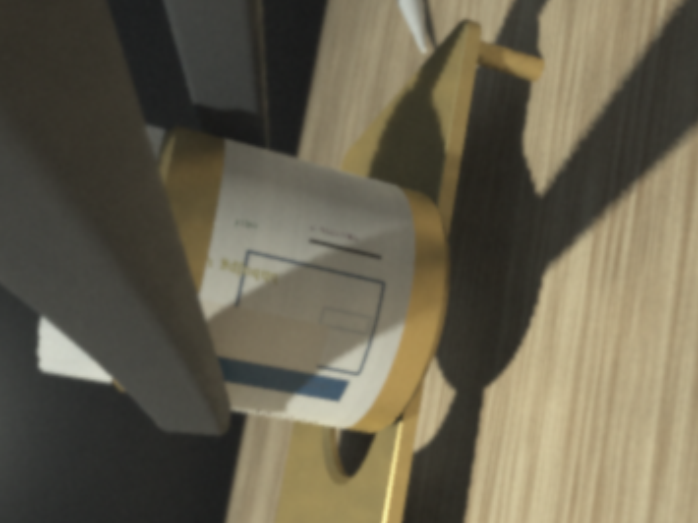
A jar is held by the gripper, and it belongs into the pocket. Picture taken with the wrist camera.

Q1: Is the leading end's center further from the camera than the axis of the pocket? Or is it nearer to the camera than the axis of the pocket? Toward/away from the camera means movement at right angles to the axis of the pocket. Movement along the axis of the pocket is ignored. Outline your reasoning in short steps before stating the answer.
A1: Leading end at [394, 312], pocket at [354, 371]
Gap along the axis ≈ 2.9 mm
Pushed straight in, it lands at [407, 315]
Its miss has a component of 40.6 px nearer to the camera
Scale that way ≈ 1.31 px/mm
Offset = 40.6 / 1.31 = 31.0 mm
So: nearer
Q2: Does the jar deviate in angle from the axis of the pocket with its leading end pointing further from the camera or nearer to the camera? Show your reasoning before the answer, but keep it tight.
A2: If it were straight, the jar would be seen about 71° from end-on
It's seen about 68° from end-on
Its tail end leans 71 - 68 = 3° nearer to the camera, so its leading end points further from the camera
So: further
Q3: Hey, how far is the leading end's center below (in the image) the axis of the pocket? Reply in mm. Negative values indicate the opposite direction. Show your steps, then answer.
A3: Leading end at [394, 312], pocket at [354, 371]
Gap along the axis ≈ 2.9 mm
Pushed straight in, it lands at [407, 315]
Its miss has a component of 64.5 px toward the top of the picture
Scale that way ≈ 4.26 px/mm
Offset = 64.5 / 4.26 = 15.1 mm
So: -15.1
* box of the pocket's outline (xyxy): [324, 270, 392, 476]
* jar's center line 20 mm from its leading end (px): [304, 293]
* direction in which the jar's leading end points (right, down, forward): [0.95, 0.20, 0.25]
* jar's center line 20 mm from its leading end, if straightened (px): [302, 293]
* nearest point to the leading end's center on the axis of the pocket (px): [343, 369]
